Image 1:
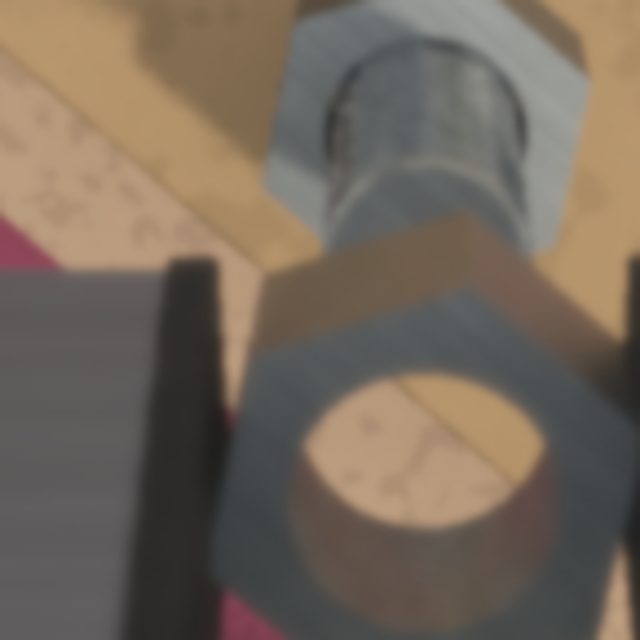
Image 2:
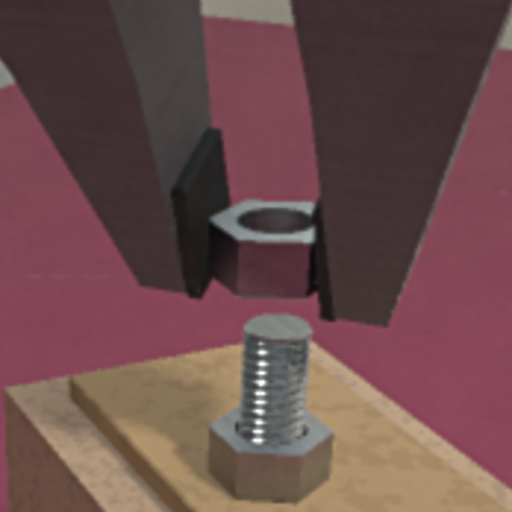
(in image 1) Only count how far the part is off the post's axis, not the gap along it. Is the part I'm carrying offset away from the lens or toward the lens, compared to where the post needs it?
It's offset away from the lens.
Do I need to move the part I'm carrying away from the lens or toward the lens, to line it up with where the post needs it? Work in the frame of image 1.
I need to move it toward the lens.
